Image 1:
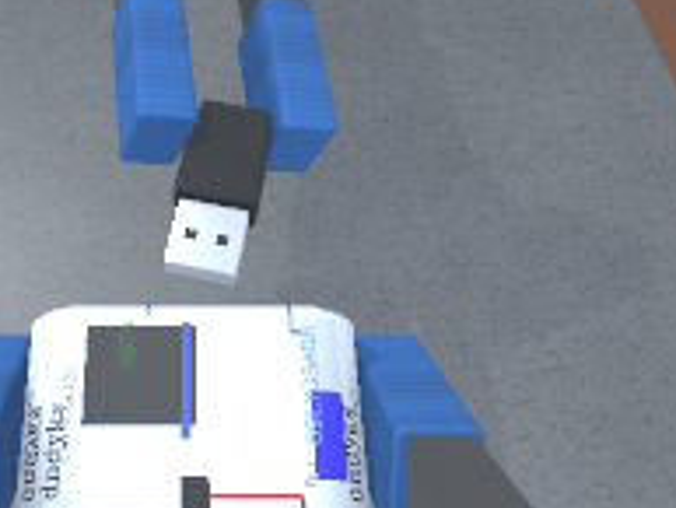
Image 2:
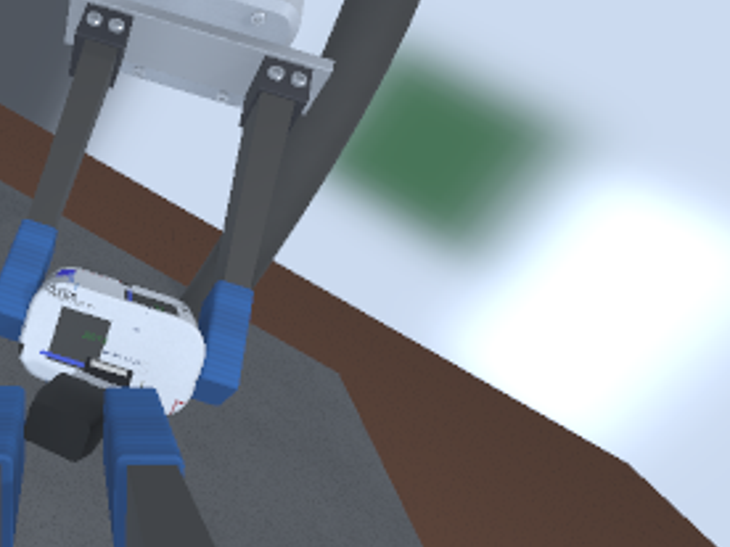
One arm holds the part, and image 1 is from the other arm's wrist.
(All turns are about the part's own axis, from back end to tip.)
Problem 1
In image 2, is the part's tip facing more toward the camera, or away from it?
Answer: away
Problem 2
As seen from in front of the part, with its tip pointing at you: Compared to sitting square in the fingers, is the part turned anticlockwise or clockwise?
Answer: anticlockwise
